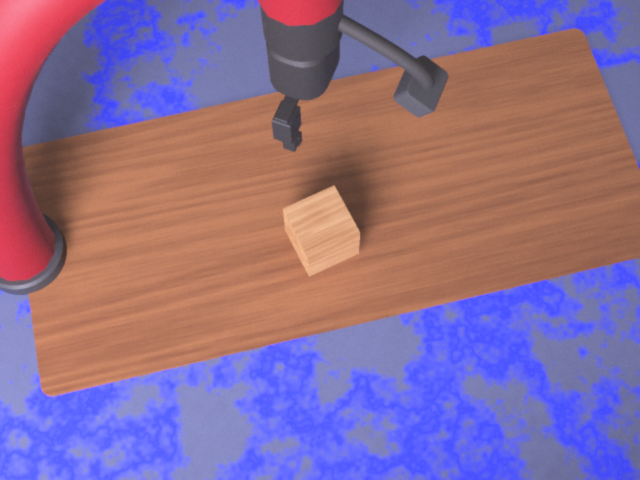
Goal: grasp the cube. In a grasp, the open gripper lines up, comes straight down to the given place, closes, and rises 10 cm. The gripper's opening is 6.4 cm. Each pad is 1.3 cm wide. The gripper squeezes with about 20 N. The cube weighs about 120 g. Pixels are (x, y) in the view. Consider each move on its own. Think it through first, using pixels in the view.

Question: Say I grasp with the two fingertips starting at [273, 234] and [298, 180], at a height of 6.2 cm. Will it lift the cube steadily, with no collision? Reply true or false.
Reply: Way in: clear.
Between the pads: nothing. They close 0.4 cm short of it.
Answer: false

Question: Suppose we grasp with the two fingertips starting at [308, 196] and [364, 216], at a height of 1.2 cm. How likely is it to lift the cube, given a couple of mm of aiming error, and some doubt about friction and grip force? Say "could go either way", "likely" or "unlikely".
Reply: Way in: clear.
The fingers overlap it by 4.7 cm from their tips.
They meet a corner or a slope.
That's too steep for friction to hold.
Answer: unlikely
